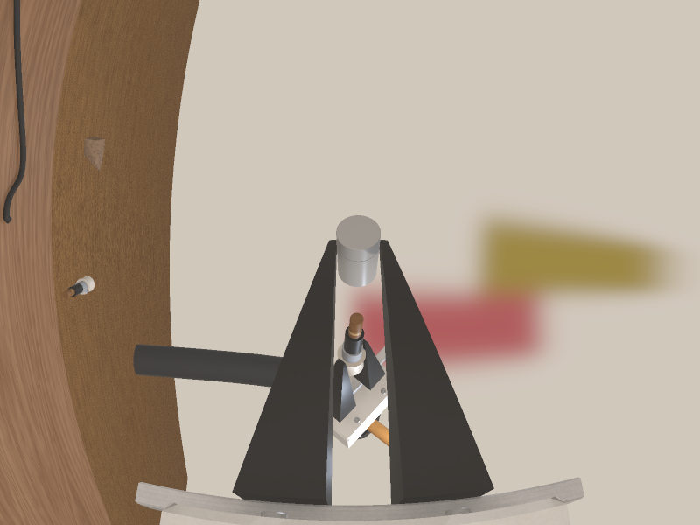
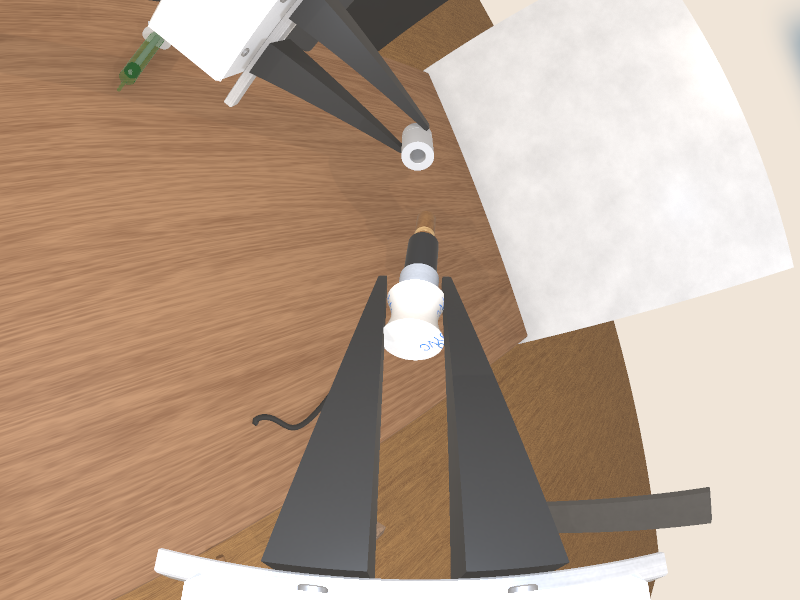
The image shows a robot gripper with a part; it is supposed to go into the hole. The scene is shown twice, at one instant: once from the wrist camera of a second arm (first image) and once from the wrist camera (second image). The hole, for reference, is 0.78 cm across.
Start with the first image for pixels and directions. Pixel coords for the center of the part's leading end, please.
[356, 318]

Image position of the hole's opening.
[357, 270]

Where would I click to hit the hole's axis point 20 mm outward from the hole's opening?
[356, 293]

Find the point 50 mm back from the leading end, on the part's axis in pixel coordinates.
[351, 355]

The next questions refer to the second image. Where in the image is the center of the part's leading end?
[426, 218]

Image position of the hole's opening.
[417, 156]

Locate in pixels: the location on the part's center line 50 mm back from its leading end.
[415, 308]

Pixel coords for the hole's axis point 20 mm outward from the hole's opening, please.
[418, 175]

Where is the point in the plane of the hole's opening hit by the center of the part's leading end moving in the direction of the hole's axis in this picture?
[423, 159]

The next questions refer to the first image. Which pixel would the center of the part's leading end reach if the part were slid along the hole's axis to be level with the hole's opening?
[358, 264]

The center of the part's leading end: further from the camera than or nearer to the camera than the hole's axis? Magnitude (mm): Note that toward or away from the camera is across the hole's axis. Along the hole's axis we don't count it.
Further, 3.1 mm

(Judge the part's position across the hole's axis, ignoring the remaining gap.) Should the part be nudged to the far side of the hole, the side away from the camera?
No

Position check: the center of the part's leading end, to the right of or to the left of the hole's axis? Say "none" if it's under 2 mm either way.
none

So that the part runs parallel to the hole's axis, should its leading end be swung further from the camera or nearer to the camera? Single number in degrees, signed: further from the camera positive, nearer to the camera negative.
-4

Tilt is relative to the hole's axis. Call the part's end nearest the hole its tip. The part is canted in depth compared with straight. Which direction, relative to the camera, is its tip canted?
Away from the camera

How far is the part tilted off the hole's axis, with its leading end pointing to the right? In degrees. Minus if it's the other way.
+3

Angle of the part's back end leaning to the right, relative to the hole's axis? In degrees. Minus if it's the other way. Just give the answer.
-3
